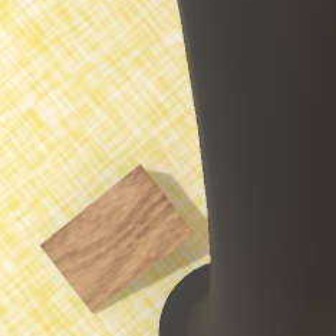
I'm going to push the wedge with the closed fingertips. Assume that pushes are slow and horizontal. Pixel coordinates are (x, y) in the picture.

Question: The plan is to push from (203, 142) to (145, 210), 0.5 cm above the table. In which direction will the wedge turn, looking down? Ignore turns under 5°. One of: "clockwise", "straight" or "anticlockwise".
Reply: straight
